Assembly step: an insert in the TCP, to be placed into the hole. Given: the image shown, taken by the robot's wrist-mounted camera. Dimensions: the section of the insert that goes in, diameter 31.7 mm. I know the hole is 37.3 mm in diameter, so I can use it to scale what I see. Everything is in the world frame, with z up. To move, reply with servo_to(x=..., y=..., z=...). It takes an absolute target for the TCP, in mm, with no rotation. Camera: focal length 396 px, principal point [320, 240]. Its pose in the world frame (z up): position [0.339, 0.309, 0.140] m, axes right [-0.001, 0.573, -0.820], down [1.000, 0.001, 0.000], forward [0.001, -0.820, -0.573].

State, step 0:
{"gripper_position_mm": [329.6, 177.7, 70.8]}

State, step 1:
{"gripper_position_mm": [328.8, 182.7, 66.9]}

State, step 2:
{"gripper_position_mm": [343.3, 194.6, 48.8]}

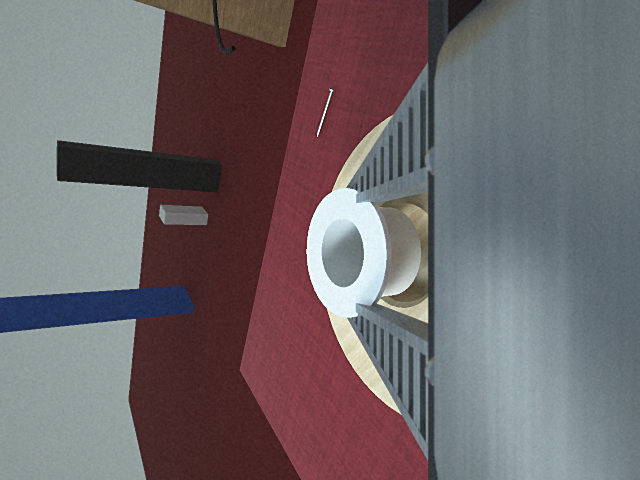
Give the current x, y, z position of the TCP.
[343.3, 194.6, 48.8]
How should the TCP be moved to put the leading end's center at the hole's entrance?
servo_to(x=343.9, y=193.5, z=42.1)
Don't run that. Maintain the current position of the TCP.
servo_to(x=343.3, y=194.6, z=48.8)
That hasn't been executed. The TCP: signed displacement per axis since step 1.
[14.5, 11.9, -18.1]
